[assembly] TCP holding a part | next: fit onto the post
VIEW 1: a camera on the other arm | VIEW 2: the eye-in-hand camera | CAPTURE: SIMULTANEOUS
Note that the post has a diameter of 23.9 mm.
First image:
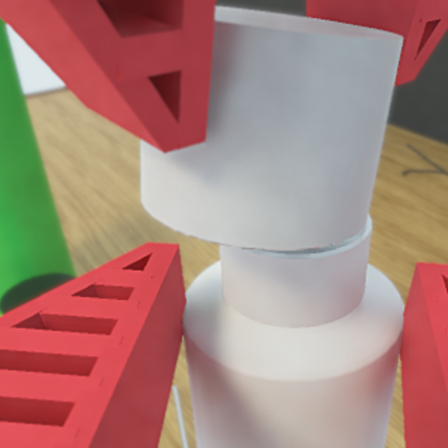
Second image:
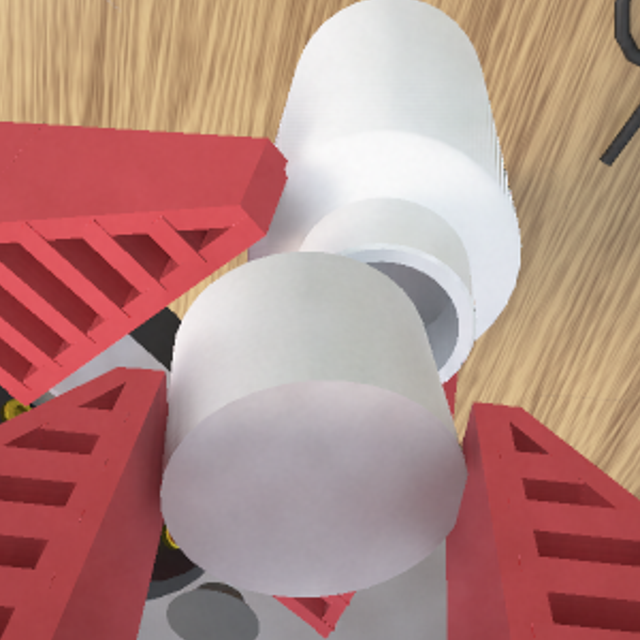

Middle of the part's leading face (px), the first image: (256, 202)
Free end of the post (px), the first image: (294, 215)
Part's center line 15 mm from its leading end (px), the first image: (267, 91)
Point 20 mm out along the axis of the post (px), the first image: (297, 85)
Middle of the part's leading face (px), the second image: (301, 363)
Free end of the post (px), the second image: (380, 331)
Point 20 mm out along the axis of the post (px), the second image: (377, 434)
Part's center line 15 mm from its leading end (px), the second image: (309, 445)
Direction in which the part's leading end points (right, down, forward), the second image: [-0.07, -0.65, 0.76]
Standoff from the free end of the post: 6.1 mm
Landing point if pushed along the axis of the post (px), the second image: (305, 334)
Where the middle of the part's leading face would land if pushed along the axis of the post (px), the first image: (256, 240)

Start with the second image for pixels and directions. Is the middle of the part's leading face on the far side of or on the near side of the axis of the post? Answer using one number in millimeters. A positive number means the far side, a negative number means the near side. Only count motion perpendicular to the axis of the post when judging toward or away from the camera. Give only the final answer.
1.6

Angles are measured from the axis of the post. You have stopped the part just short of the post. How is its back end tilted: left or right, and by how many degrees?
Right, 9°

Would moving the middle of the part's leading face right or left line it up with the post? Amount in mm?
9.4 mm right

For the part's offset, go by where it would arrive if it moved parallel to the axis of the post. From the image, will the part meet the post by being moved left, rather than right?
No

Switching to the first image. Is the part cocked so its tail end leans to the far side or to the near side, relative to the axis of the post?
Far side

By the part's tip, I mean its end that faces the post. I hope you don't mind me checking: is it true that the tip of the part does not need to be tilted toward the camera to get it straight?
Yes
